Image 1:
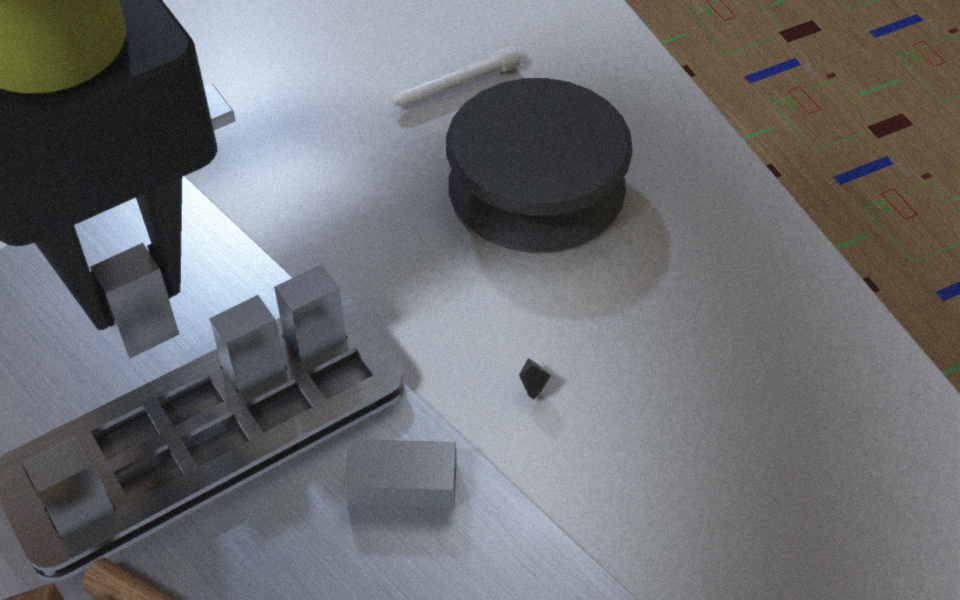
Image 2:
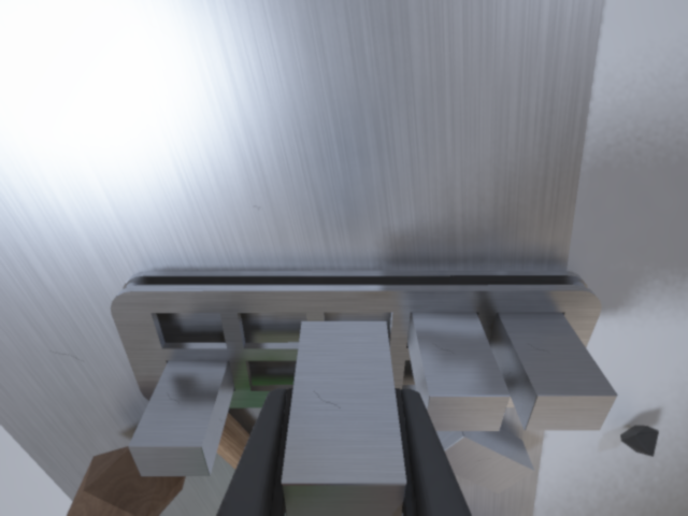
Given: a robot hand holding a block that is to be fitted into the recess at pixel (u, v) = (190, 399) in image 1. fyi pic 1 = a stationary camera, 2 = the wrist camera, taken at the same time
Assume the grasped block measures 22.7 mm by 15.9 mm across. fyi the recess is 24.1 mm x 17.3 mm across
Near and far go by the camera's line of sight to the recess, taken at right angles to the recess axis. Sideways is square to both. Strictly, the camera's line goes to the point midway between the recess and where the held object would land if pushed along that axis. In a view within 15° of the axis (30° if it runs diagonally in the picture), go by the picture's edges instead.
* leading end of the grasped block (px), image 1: [146, 333]
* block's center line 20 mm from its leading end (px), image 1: [137, 305]
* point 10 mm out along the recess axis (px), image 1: [186, 386]
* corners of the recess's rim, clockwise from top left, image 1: [156, 398], [207, 372], [225, 400], [173, 427]
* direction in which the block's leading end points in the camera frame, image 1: [0.00, 0.60, 0.80]
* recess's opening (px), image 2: [357, 331]
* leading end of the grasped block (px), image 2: [343, 342]
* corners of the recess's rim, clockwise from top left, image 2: [323, 312], [392, 312], [389, 348], [324, 348]
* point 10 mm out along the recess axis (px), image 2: [358, 351]
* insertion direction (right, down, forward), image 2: [0.00, -0.53, 0.85]
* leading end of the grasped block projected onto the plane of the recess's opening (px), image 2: [343, 284]
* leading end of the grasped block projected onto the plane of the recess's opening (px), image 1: [159, 371]
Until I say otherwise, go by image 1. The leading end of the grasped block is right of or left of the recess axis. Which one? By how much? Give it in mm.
8.9 mm left
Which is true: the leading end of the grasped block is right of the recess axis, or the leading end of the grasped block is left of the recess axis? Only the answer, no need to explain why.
left
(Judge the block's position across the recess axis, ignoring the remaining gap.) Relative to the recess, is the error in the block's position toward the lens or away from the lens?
Away from the lens
